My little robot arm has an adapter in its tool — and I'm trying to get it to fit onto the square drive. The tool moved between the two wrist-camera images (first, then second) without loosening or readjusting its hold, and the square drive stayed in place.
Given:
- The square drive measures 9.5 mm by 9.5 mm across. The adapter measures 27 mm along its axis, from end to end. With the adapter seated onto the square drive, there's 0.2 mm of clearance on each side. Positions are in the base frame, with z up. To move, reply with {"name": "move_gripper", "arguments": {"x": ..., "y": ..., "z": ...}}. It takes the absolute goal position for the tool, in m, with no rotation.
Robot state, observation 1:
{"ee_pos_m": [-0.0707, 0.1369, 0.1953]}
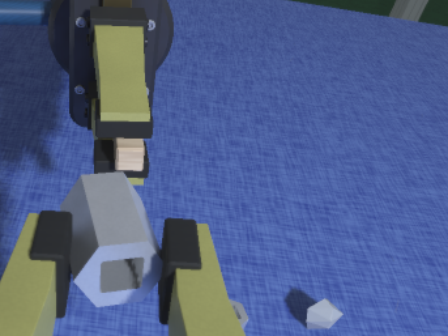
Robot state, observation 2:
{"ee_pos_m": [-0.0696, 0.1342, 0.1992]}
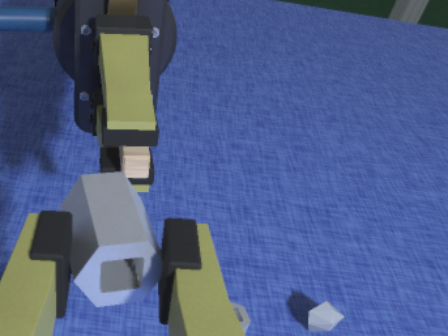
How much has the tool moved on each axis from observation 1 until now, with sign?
[0.0011, -0.0027, 0.0039]
